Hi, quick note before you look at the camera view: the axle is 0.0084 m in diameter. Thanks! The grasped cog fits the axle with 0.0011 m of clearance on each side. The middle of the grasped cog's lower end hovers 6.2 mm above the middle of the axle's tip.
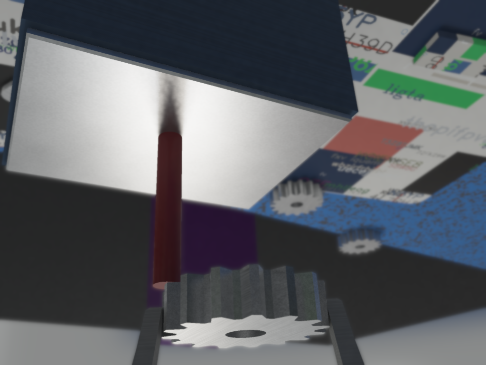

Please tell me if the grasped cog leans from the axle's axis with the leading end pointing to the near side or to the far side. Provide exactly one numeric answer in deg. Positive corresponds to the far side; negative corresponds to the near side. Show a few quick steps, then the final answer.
Leading end at [243, 289]
10 mm back along its center line: [245, 327]
If it were straight, that would be at [245, 327]
The difference has a component of 0.0 px to the far side
At about 0.84 px/mm, that's 0.0 / 0.84 = 0.0 mm
Its back end leans asin(0.0 / 10) = 0° that way
=> 0
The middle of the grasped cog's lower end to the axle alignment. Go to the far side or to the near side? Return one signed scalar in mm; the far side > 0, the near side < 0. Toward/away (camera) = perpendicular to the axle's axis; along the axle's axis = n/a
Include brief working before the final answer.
Leading end at [243, 289], axle at [166, 285]
Gap along the axis ≈ 6.2 mm
Pushed straight on, it lands at [242, 267]
Its miss has a component of 16.7 px to the near side
Scale that way ≈ 1.03 px/mm
Offset = 16.7 / 1.03 = 16.2 mm
=> 16.2
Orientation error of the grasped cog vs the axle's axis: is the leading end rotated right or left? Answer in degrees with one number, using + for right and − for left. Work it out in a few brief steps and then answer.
Leading end at [243, 289]
10 mm back along its center line: [245, 327]
If it were straight, that would be at [245, 327]
The difference has a component of 0.0 px right
At about 3.86 px/mm, that's 0.0 / 3.86 = 0.0 mm
Its back end leans asin(0.0 / 10) = 0° that way
=> 0
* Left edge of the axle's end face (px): [152, 286]
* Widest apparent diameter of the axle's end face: 28 px
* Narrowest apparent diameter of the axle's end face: 8 px
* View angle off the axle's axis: 74 degrees
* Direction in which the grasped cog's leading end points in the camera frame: [-0.05, -0.89, 0.46]
